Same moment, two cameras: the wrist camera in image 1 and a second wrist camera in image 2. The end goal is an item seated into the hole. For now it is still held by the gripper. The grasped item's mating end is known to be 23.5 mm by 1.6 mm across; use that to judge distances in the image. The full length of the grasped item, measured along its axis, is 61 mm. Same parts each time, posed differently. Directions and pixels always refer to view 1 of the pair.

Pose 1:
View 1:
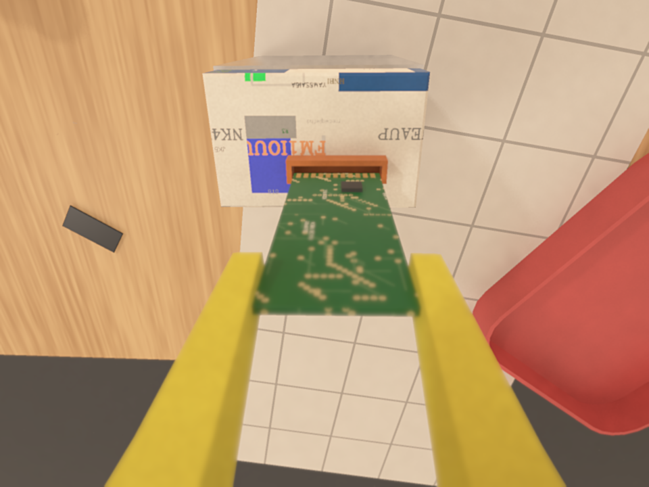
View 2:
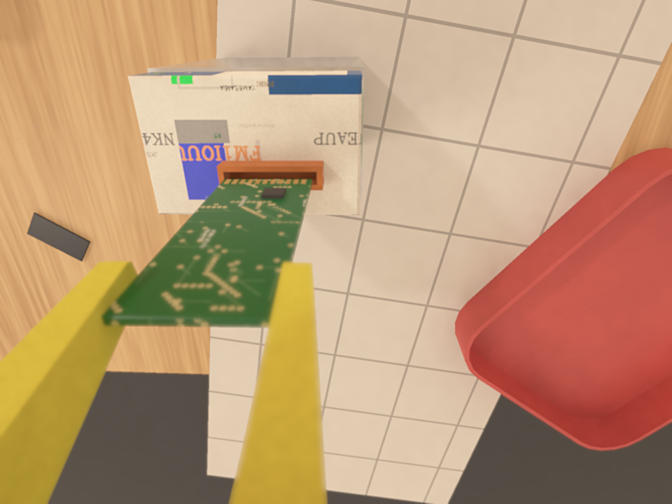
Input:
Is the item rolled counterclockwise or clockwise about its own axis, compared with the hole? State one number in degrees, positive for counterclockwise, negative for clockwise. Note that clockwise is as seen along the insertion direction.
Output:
0.0
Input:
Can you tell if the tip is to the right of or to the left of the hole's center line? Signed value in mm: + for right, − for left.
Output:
0.0
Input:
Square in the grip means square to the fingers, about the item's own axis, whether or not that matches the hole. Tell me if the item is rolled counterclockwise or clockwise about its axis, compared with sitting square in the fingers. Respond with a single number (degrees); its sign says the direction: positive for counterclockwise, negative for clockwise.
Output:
0.0
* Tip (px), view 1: (336, 175)
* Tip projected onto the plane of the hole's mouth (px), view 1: (336, 172)
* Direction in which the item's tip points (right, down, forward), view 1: [0.03, -0.46, 0.89]

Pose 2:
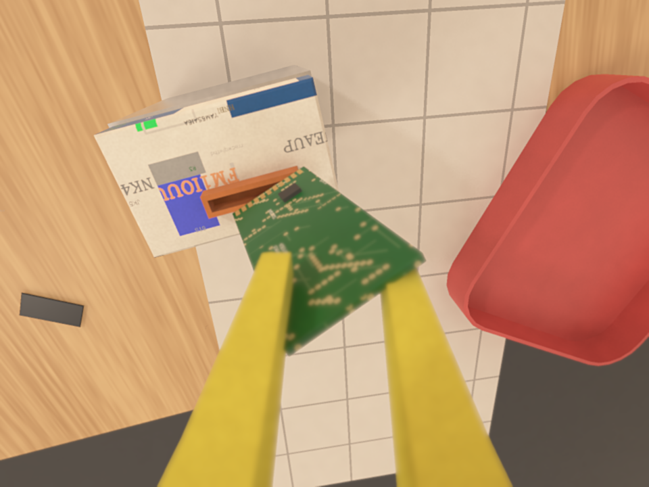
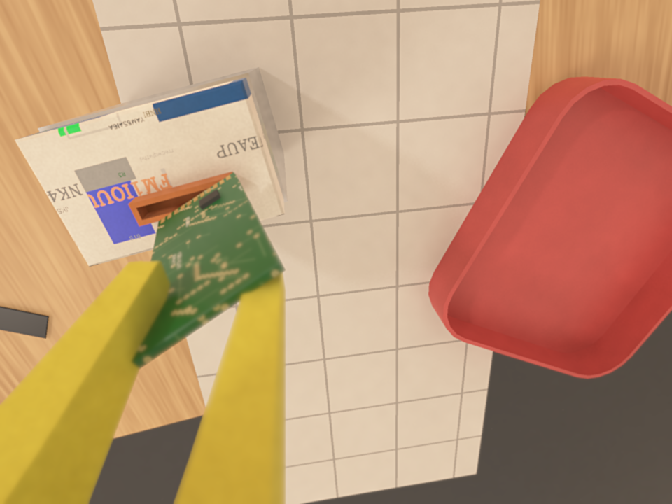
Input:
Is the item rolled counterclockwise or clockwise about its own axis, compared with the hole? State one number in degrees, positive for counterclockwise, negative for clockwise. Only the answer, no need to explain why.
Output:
15.6
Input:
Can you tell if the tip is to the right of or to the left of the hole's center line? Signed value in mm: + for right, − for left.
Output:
4.5
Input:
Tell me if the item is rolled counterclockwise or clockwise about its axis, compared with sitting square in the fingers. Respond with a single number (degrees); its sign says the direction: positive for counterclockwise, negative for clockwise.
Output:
29.0
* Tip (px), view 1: (269, 191)
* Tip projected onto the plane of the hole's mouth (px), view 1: (269, 187)
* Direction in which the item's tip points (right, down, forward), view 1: [-0.32, -0.37, 0.87]

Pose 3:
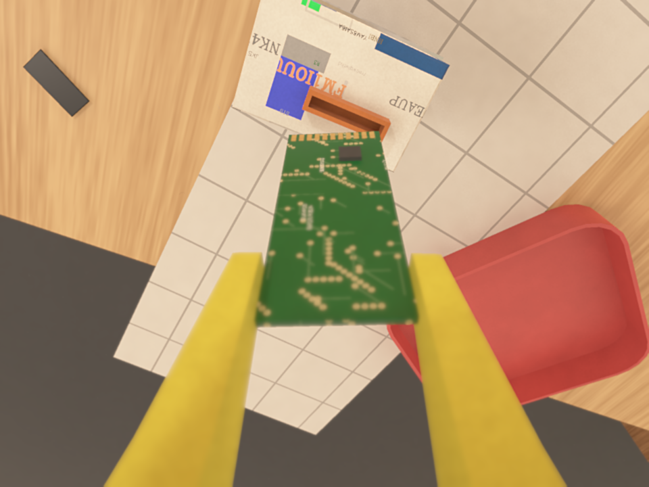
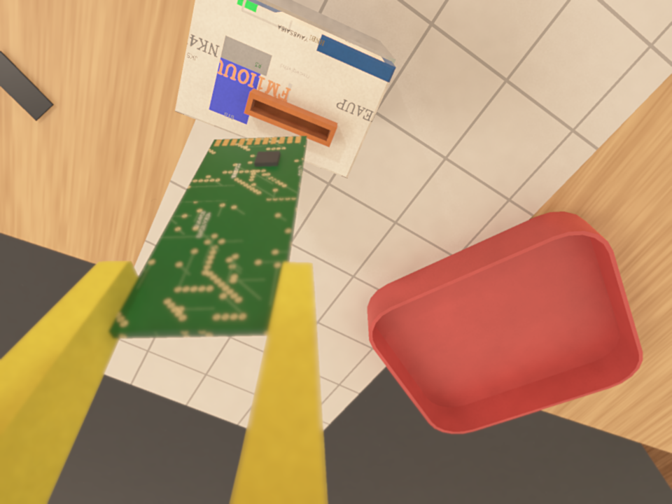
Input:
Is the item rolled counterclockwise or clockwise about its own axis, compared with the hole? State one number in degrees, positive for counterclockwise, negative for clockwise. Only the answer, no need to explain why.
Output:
24.4
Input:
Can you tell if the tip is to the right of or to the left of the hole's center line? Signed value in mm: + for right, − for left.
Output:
-4.1
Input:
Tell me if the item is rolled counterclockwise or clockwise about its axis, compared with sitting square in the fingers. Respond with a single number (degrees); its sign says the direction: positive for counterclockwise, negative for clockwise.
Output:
2.0
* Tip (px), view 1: (333, 135)
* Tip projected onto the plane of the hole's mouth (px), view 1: (334, 110)
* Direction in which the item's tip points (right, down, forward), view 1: [0.01, -0.65, 0.76]
